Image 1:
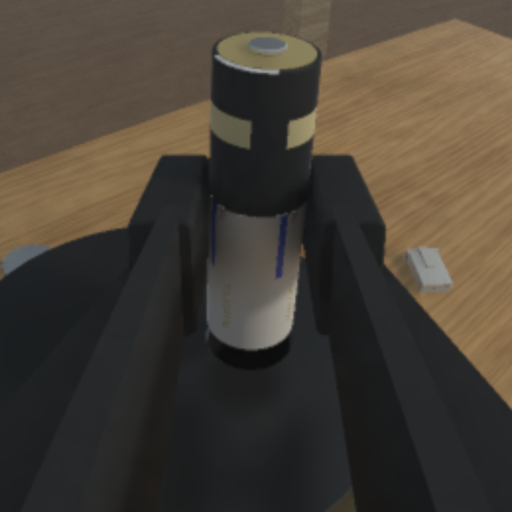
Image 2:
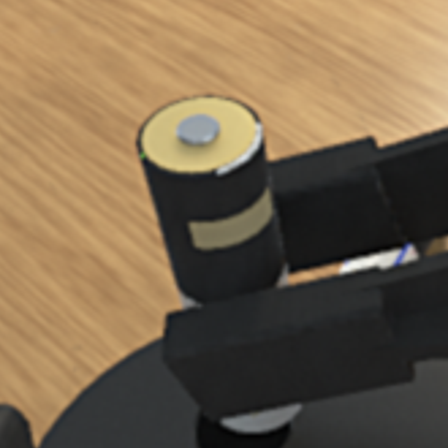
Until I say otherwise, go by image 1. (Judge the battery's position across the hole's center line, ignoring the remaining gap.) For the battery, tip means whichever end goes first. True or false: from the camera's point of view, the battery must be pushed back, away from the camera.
True
